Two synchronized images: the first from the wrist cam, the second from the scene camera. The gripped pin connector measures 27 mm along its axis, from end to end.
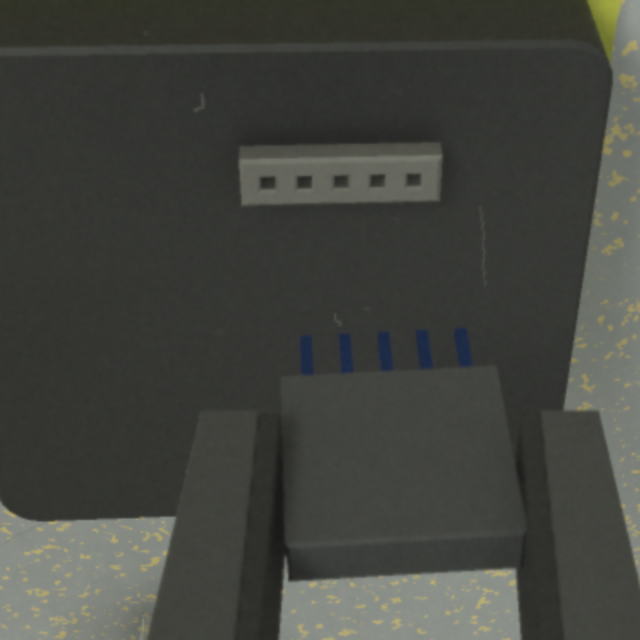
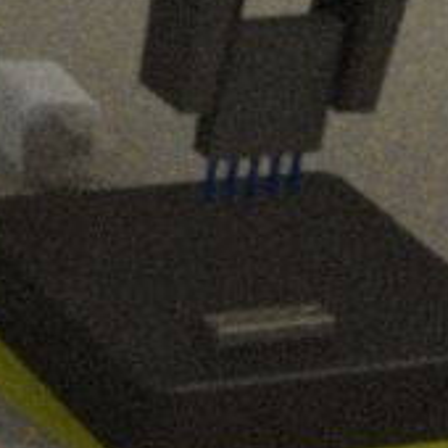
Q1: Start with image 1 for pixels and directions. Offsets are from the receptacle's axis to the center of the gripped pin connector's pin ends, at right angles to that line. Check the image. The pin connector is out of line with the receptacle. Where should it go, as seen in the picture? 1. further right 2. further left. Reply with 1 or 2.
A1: 2
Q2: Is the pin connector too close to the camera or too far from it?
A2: Too far
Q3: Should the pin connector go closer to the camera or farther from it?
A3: Closer
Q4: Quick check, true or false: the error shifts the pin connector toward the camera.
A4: False
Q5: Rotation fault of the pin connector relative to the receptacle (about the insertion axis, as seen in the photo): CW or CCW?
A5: CCW
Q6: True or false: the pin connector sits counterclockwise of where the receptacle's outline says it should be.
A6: True.
